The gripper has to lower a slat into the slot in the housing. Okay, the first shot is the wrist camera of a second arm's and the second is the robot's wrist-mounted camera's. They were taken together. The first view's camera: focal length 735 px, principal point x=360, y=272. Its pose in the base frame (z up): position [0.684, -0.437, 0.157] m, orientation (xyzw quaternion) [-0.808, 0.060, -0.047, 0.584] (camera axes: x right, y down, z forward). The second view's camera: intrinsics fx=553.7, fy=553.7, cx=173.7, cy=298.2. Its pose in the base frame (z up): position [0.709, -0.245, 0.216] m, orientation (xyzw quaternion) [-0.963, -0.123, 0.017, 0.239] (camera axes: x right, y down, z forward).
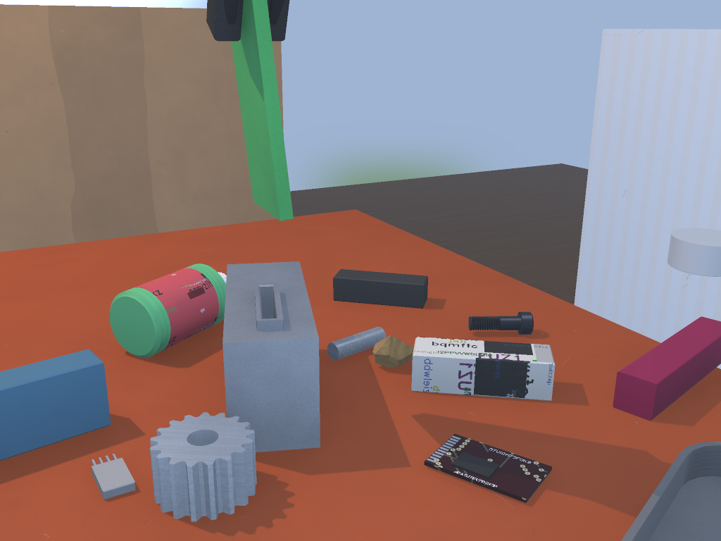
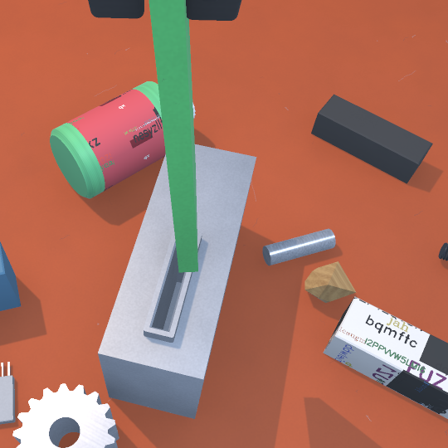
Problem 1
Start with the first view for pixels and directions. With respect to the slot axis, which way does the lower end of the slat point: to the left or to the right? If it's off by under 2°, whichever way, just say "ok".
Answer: Right
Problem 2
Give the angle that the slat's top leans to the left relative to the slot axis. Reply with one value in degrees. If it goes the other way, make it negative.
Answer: 5
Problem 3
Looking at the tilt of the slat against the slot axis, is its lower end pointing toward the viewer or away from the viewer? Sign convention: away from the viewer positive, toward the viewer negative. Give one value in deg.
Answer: 0
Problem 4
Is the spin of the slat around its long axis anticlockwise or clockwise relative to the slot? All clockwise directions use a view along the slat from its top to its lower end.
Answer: Anticlockwise
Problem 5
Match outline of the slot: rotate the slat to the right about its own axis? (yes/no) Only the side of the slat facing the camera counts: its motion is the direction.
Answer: No
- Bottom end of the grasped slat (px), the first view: x=272, y=210
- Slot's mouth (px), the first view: x=268, y=300
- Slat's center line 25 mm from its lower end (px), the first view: x=264, y=146
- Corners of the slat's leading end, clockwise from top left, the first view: x=253, y=202, x=265, y=200, x=293, y=218, x=280, y=221
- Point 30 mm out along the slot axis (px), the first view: x=265, y=229
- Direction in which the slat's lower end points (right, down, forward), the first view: [0.09, 0.94, 0.33]
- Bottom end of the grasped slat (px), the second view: x=187, y=215
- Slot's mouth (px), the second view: x=174, y=278
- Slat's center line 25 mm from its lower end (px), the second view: x=183, y=151
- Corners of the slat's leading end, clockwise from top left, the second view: x=178, y=164, x=195, y=163, x=198, y=272, x=178, y=272
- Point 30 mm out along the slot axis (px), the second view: x=176, y=228
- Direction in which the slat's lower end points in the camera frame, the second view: [0.07, 0.48, 0.87]
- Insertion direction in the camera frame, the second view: [-0.03, 0.46, 0.89]
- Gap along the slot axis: 37.9 mm
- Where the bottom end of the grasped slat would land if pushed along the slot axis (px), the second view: x=182, y=281
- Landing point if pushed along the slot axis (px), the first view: x=275, y=300
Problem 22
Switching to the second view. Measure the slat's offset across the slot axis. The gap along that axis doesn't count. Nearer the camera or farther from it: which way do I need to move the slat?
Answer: Farther from it.
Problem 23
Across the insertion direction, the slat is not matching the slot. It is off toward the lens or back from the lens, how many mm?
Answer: Toward the lens, 0.8 mm.
